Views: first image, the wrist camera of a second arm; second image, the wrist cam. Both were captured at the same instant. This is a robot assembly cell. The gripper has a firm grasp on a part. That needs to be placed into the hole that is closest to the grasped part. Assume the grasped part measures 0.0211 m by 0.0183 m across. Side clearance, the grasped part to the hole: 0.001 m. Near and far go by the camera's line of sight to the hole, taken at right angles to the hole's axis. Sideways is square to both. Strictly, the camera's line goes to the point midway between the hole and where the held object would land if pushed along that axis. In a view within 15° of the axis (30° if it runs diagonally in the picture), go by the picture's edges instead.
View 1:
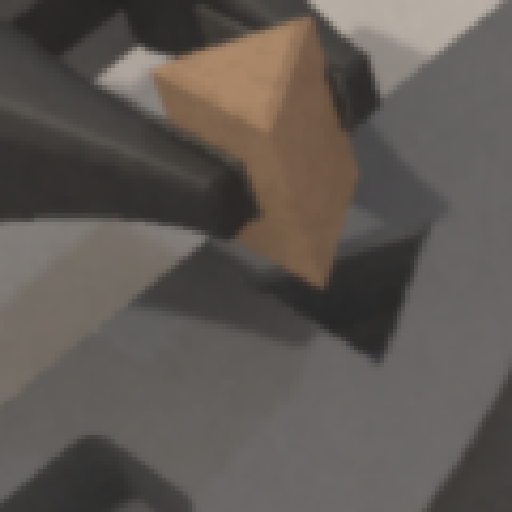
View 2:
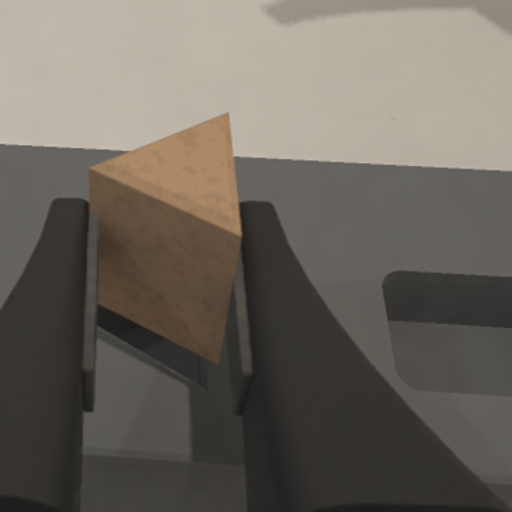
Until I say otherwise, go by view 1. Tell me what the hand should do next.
Turn the part 2.9 degrees clockwise, as seen from its top. Shift the part 4.5 mm right and 3.5 mm to the near side. Then push it straight in.
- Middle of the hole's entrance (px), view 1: (353, 288)
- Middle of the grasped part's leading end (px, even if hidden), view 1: (299, 234)
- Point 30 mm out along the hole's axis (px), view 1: (304, 136)
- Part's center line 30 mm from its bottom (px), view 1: (244, 73)
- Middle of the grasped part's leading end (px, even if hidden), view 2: (172, 305)
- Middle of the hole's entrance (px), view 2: (157, 311)
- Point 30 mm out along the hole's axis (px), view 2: (166, 189)
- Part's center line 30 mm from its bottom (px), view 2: (185, 170)
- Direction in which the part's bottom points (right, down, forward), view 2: [0.00, 0.67, 0.74]
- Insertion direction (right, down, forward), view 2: [0.00, 0.67, 0.74]
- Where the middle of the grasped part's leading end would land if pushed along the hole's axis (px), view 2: (169, 340)
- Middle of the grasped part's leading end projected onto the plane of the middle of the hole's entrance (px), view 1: (316, 280)
